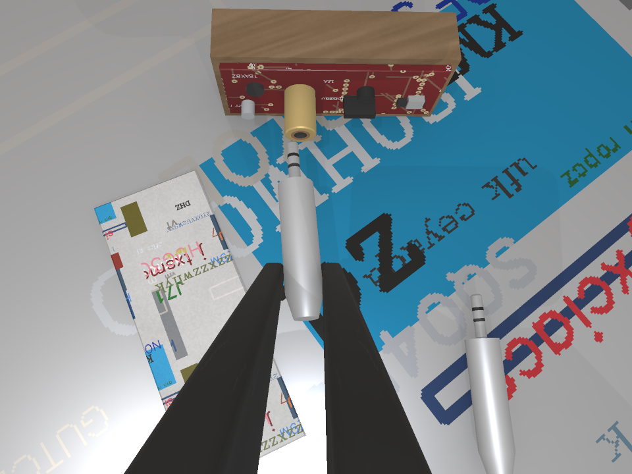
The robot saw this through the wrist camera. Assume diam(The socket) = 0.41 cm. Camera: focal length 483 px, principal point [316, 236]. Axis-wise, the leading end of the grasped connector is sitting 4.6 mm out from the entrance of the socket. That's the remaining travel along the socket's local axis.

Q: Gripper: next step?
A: Swing the grasped connector's tail end 4° left and 4° away from the camera, pivoting on its tip. Move the grasped connector 2.6 mm right and 3.8 mm away from the camera. Then push it straight in.
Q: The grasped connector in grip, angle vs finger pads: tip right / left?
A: Left
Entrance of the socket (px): [300, 135]
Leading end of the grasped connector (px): [292, 143]
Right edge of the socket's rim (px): [307, 135]
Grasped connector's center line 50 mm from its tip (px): [305, 305]
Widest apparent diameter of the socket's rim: 13 px
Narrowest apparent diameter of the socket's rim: 6 px
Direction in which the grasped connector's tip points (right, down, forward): [-0.09, -0.94, 0.33]
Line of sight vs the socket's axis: 63°
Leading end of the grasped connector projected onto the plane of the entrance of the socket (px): [292, 129]
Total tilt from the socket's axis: 6°
